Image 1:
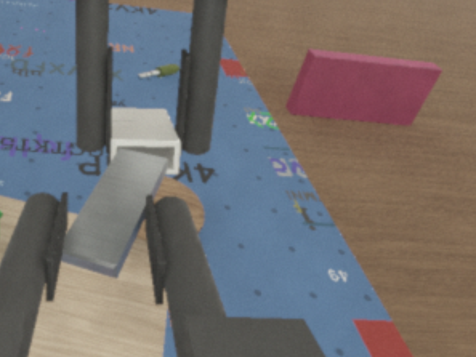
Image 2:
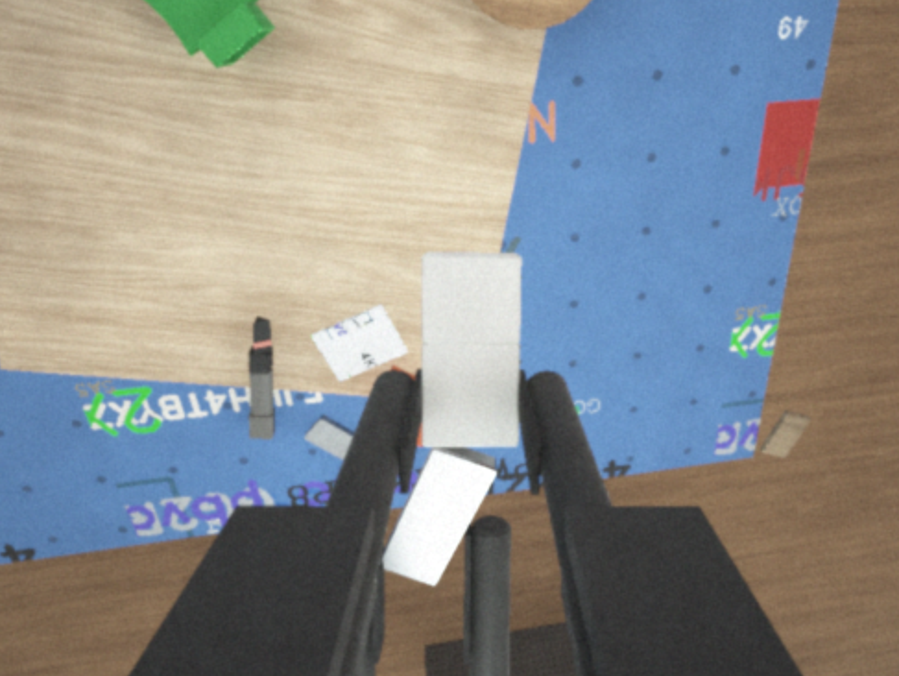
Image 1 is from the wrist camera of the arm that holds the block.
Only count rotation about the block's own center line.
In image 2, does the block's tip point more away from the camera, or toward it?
toward
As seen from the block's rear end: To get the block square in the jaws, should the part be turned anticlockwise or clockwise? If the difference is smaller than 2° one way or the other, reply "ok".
clockwise
